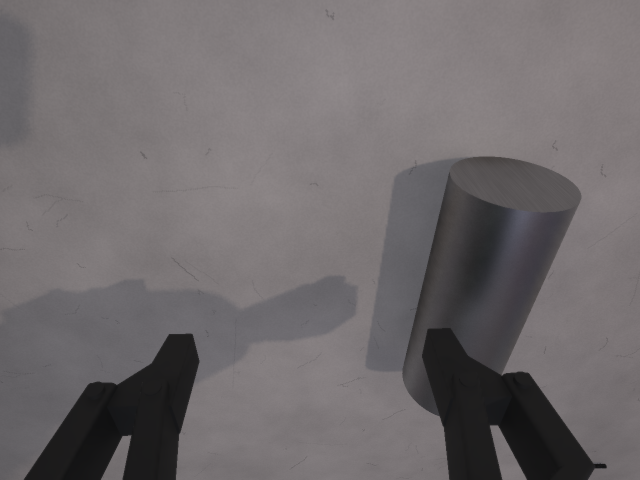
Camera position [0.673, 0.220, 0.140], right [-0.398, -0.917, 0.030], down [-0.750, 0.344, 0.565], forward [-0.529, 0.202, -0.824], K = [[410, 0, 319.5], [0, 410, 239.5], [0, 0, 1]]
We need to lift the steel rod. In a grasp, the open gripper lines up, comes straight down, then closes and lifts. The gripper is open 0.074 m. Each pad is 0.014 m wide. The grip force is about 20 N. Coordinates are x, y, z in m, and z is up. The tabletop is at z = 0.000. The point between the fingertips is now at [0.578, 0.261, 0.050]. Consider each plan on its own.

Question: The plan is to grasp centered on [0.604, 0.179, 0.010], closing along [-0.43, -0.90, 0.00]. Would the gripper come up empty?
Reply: Yes.

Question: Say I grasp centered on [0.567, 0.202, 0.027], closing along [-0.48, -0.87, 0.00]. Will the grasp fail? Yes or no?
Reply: Yes

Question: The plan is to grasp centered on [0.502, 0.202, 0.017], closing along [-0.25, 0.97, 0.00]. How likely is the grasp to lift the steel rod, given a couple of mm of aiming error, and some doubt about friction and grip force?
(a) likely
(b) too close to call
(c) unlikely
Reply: c

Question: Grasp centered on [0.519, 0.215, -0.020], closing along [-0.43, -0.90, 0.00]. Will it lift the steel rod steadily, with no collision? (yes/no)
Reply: no

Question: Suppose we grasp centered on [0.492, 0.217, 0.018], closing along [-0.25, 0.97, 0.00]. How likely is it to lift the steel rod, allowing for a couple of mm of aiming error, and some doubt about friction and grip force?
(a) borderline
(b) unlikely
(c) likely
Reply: b

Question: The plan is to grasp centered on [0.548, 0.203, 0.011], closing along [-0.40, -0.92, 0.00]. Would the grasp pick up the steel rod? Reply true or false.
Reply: true

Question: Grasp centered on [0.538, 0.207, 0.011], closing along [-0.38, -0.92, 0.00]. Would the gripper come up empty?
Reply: No.

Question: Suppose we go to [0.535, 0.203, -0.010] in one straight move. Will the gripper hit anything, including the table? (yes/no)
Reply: yes

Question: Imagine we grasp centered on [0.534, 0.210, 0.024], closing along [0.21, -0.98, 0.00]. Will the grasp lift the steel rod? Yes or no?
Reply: No

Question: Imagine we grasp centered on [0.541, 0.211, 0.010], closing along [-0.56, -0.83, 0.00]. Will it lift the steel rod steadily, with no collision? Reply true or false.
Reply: true
